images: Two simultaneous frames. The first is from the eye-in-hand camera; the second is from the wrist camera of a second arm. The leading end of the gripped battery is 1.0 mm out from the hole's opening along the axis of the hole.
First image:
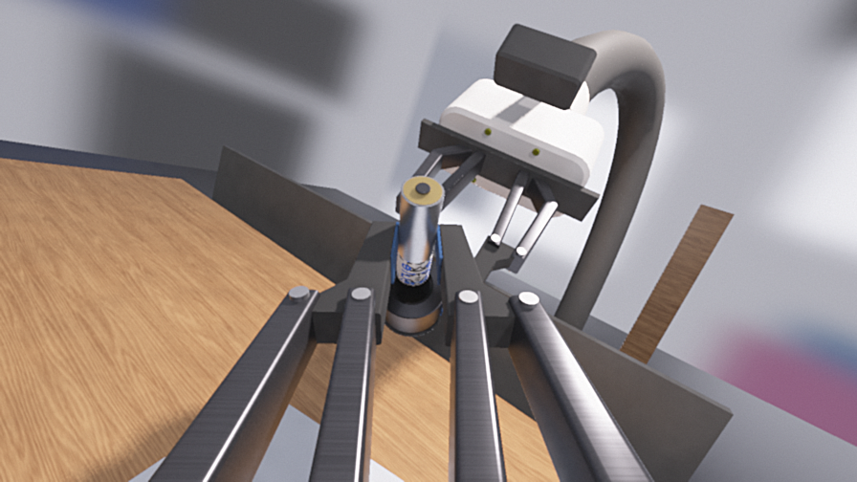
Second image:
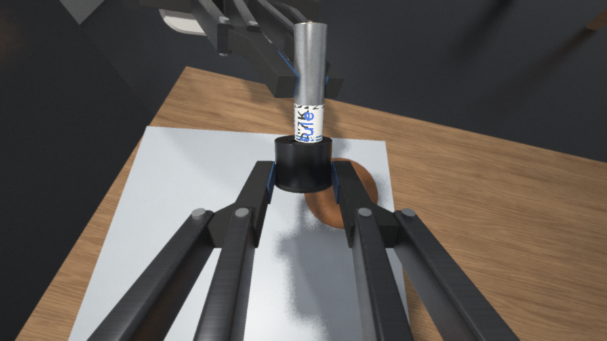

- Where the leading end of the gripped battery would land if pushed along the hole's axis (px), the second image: [308, 140]
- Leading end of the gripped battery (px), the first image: [412, 271]
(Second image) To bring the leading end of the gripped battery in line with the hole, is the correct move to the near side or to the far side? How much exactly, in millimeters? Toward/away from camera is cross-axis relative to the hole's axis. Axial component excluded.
Far side, 5 mm
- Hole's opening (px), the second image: [303, 139]
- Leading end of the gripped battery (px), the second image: [308, 138]
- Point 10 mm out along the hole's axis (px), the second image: [303, 119]
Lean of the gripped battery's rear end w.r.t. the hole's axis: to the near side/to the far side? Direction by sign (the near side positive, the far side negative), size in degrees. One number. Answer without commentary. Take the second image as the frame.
+8
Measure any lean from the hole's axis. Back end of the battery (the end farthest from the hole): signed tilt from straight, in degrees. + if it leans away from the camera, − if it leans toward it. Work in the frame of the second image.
-8°
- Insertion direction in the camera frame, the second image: [0.00, 0.95, 0.30]
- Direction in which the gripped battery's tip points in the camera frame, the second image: [-0.01, 0.90, 0.43]
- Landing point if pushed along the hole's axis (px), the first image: [412, 272]
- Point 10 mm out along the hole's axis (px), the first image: [411, 274]
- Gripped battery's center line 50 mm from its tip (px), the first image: [422, 190]
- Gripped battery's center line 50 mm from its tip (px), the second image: [311, 24]
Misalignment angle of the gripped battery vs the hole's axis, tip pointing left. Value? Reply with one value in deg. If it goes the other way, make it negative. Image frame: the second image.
+1
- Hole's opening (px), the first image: [411, 284]
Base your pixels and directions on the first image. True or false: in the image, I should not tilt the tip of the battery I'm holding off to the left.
True
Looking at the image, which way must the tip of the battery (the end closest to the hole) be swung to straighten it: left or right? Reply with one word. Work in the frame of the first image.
right
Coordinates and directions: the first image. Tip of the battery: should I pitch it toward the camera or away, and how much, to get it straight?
Away, 7°
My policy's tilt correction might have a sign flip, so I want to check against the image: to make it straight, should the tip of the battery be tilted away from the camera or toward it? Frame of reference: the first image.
The tip should be tilted away from the camera.
